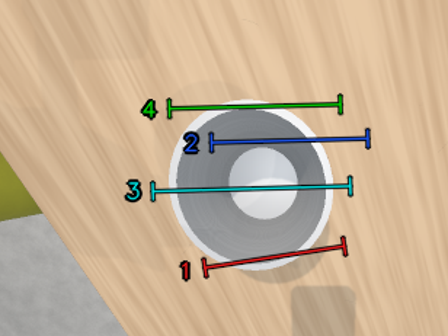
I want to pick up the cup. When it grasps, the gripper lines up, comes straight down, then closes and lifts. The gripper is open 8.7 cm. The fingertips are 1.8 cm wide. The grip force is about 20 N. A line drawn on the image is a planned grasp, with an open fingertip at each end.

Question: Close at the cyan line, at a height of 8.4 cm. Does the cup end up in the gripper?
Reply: No.
